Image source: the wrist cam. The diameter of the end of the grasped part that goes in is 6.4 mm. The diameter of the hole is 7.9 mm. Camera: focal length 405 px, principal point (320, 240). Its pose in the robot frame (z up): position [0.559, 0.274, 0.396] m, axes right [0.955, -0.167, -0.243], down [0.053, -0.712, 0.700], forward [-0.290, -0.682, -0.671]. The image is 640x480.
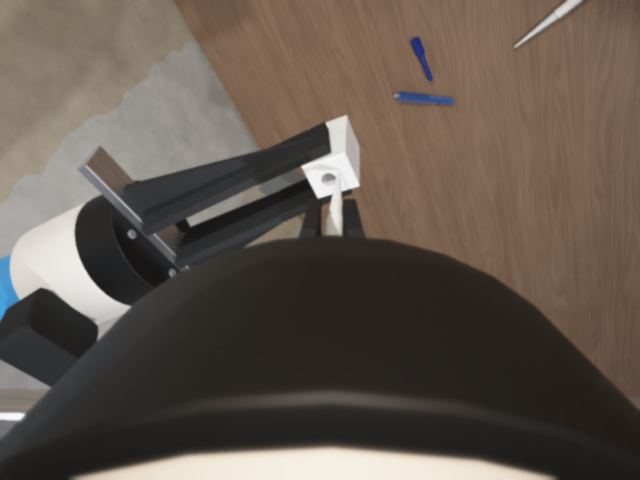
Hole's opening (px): (328, 179)
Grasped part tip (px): (339, 171)
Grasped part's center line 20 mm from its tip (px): (336, 195)
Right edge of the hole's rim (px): (336, 180)
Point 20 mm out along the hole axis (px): (326, 204)
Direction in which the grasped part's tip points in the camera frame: [0.08, -0.68, 0.73]
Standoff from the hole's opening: 2 mm
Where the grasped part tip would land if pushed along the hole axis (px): (339, 169)
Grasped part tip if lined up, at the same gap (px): (328, 181)
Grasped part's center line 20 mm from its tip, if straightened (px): (337, 195)
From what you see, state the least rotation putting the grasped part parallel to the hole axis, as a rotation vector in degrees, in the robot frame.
[1, 1, 0]
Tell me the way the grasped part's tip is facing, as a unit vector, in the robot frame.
[-0.17, -0.03, -0.99]
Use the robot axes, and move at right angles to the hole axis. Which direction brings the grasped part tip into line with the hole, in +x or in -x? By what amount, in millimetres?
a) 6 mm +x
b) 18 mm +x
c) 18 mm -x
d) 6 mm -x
d
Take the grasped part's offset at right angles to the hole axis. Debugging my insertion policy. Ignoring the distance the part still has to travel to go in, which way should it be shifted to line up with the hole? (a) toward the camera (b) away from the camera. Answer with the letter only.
b
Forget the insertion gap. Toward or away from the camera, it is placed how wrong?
Too much toward the camera
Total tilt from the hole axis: 1°
